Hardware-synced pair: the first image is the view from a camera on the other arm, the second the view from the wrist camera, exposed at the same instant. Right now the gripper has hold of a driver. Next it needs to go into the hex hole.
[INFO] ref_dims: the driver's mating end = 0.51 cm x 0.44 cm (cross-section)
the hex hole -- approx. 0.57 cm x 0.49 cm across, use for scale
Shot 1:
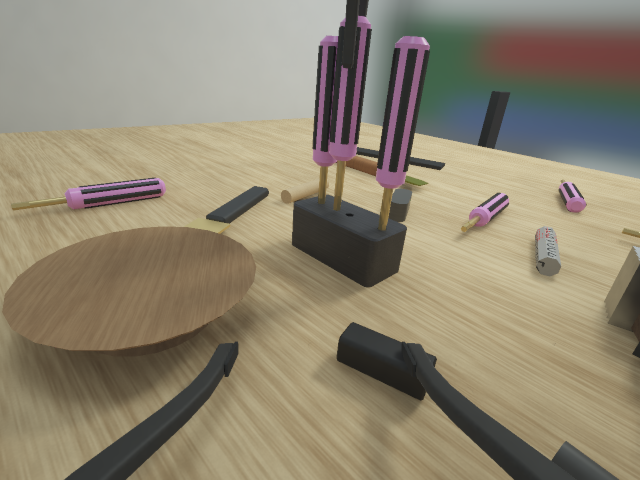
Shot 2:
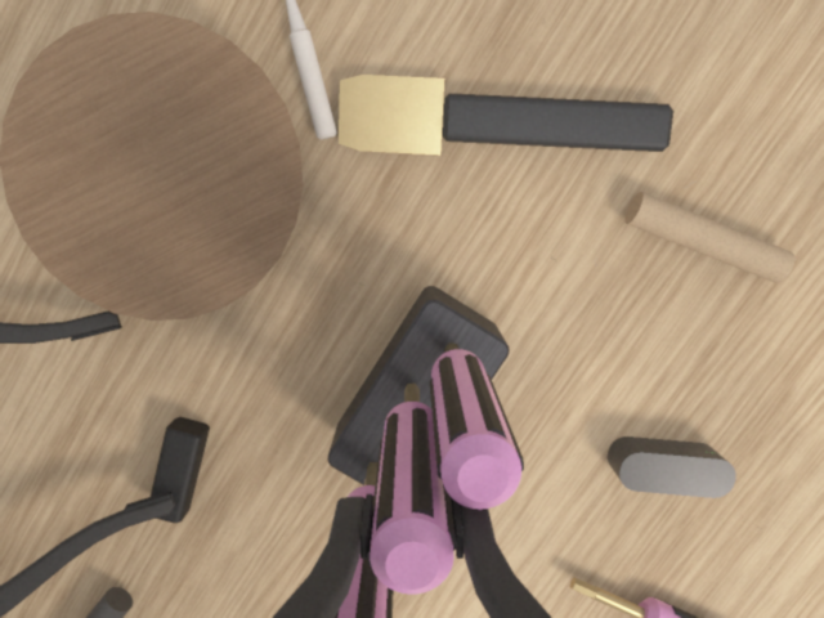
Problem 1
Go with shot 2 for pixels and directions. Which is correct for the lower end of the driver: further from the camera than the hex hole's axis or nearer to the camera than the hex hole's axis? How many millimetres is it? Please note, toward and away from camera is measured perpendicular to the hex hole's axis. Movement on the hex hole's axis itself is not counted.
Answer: Nearer, 8 mm
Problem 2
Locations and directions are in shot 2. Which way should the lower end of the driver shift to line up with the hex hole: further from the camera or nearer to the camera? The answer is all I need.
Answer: Further
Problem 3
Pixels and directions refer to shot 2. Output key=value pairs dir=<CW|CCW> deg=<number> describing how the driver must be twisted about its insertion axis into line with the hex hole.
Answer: dir=CW deg=9
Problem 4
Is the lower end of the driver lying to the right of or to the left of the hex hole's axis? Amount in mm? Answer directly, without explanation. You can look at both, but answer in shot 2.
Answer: 0 mm
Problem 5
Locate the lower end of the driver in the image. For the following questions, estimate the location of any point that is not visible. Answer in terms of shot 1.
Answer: [336, 209]
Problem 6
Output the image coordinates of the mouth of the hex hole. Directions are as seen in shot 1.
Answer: [349, 214]
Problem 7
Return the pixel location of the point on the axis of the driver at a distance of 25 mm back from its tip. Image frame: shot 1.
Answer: [340, 170]
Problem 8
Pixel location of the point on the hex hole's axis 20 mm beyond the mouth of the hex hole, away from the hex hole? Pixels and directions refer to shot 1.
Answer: [353, 184]
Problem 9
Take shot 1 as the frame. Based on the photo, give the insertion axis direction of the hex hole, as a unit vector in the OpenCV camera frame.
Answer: [-0.07, 0.90, 0.44]
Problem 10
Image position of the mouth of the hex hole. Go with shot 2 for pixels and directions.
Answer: [412, 410]
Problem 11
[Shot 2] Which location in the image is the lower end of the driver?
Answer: [412, 389]
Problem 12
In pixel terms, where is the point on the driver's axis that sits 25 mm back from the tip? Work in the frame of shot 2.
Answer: [412, 415]
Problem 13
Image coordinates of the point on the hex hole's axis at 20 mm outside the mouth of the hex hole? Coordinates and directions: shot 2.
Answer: [412, 432]
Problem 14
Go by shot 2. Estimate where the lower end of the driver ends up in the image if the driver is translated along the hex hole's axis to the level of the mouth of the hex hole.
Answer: [412, 387]
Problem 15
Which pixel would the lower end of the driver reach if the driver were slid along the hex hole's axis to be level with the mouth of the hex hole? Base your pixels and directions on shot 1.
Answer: [336, 212]
